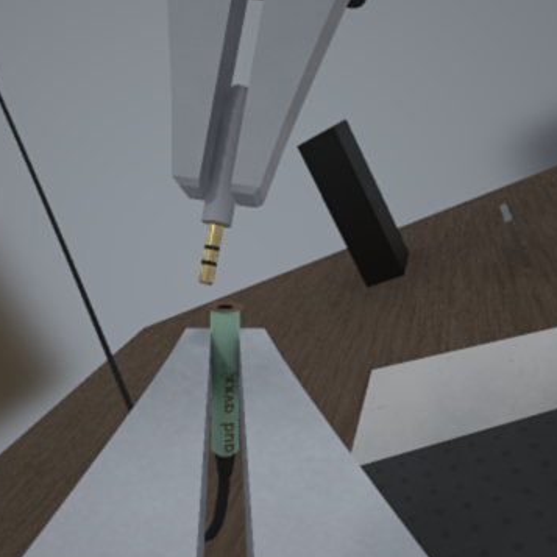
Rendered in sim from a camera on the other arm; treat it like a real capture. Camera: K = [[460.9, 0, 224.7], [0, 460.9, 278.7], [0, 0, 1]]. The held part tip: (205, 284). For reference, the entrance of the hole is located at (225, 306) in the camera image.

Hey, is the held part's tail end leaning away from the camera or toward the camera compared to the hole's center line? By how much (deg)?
Away, 16 degrees
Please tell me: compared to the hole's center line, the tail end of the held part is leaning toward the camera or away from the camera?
Away
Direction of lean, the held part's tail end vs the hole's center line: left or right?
Right
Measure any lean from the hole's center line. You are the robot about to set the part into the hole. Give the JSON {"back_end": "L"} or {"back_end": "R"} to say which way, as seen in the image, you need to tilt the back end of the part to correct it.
{"back_end": "L"}
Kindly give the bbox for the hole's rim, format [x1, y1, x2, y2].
[216, 304, 233, 309]
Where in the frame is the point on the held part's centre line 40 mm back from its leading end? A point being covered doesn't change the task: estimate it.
(236, 114)
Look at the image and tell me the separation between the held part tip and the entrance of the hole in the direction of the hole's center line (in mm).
6 mm
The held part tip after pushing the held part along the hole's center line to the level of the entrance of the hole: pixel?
(205, 308)
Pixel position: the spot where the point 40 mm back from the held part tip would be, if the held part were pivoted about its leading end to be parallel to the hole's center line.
(203, 95)
